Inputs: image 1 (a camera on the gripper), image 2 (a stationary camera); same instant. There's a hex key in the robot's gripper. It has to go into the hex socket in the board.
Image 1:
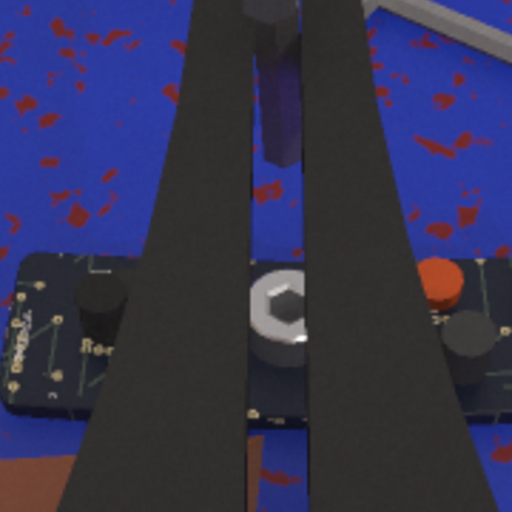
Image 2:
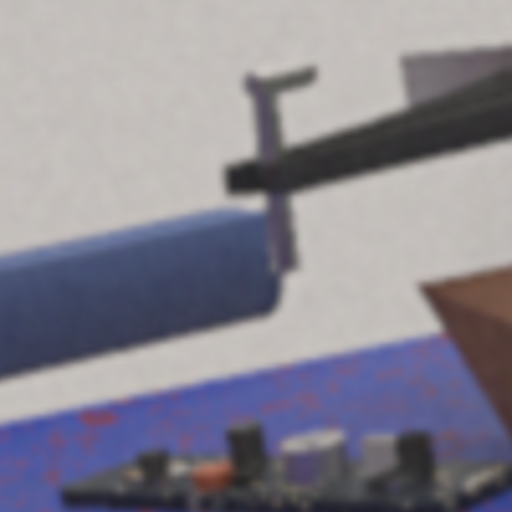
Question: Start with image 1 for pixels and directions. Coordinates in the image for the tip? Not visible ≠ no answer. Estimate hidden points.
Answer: (284, 153)

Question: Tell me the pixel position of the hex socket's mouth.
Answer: (288, 303)

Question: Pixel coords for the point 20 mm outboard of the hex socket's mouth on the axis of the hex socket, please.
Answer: (289, 220)

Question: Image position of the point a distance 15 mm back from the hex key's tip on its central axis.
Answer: (278, 66)

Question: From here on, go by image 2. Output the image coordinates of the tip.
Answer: (286, 271)

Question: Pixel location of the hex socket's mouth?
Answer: (312, 439)

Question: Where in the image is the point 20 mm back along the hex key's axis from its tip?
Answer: (273, 168)

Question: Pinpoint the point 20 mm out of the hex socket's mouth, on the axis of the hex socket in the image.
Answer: (296, 337)

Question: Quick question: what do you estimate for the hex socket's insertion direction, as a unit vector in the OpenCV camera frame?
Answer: [0.14, 0.99, 0.07]

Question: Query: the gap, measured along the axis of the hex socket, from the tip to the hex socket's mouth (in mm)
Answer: 33.1 mm

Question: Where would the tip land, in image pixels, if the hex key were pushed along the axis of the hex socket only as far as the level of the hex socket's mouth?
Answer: (313, 440)

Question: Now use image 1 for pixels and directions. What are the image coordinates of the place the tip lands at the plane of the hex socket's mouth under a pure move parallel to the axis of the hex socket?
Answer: (283, 300)

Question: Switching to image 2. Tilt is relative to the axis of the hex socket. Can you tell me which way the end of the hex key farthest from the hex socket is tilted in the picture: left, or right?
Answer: Right

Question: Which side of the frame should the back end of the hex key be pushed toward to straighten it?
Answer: Left

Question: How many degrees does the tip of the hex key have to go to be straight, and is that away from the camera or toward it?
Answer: 2°, toward the camera

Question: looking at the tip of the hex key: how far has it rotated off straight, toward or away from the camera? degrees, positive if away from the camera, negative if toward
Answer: +2°

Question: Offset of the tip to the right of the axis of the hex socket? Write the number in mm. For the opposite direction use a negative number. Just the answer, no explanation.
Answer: +0.1

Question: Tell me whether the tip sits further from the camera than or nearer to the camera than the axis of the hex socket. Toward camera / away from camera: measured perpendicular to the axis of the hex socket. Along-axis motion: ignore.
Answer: nearer
